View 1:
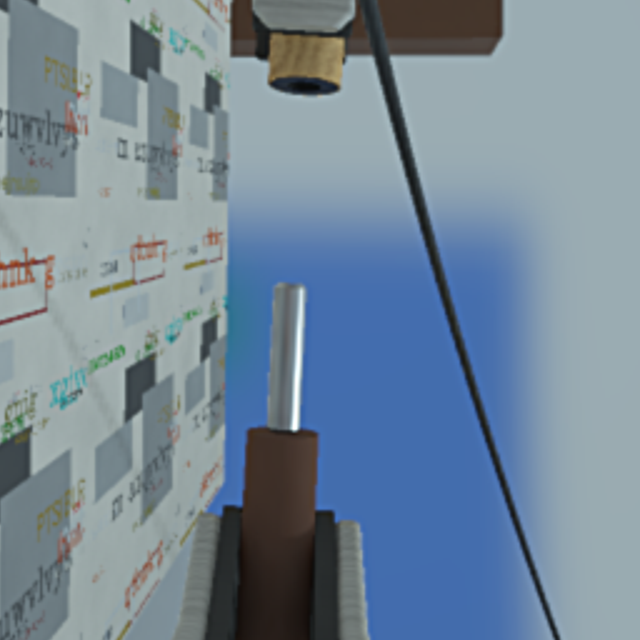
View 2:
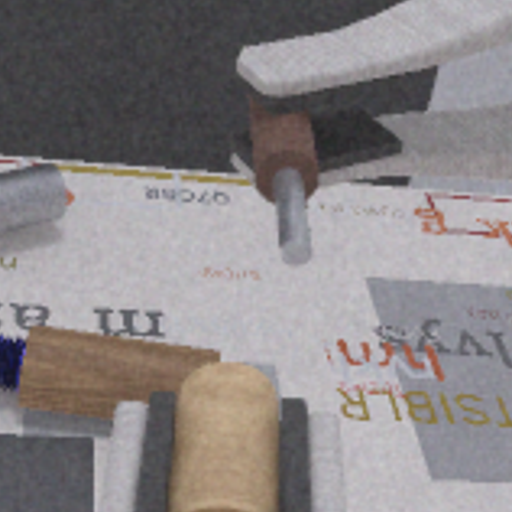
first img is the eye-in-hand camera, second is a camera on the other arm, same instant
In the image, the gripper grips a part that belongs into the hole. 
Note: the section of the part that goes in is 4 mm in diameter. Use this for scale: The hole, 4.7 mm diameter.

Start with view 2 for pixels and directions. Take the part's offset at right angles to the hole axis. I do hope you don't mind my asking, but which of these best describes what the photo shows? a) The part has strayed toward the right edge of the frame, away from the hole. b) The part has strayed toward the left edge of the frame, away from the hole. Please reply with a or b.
a
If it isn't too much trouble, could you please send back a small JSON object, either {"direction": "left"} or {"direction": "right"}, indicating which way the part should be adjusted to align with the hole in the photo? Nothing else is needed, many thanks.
{"direction": "left"}
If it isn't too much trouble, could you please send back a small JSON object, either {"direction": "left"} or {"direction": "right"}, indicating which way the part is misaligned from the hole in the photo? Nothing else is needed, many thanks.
{"direction": "right"}
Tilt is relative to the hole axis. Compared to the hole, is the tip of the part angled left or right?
Right.
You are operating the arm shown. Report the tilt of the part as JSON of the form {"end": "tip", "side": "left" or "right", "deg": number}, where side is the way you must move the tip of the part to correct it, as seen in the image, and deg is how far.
{"end": "tip", "side": "left", "deg": 2.9}
